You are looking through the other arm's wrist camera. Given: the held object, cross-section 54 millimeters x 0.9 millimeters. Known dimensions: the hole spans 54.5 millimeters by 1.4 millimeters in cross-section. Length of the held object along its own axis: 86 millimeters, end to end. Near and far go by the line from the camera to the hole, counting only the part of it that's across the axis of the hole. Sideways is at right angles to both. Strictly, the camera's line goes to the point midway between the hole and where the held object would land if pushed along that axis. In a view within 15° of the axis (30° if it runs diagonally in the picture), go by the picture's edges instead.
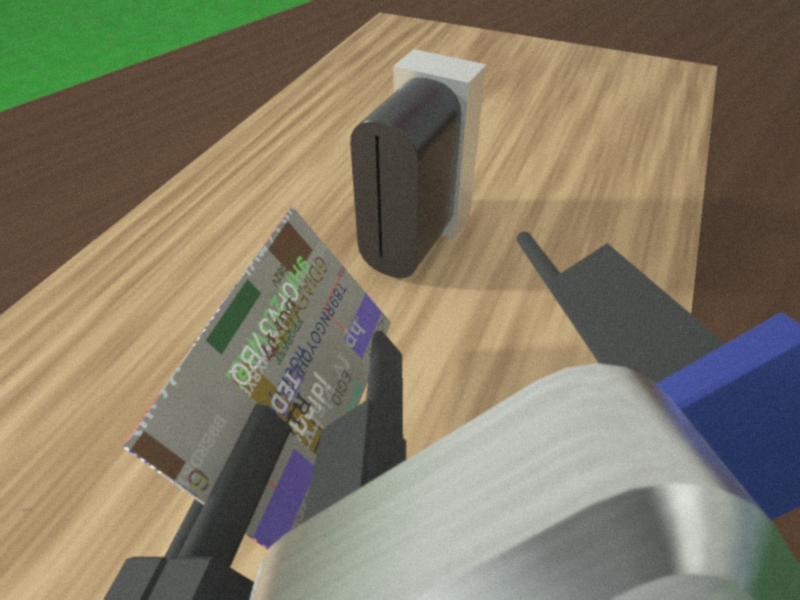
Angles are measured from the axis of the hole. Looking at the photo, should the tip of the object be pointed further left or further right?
It should be pointed further right.
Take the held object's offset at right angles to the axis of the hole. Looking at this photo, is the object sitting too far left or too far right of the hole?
It's sitting too far right.
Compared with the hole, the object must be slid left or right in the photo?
Left
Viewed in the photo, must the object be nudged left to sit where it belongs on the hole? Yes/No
Yes
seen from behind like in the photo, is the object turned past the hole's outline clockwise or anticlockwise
anticlockwise
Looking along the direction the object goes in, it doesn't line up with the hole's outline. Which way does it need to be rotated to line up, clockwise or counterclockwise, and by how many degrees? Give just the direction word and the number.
clockwise 35
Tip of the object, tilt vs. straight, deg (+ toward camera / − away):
-7°
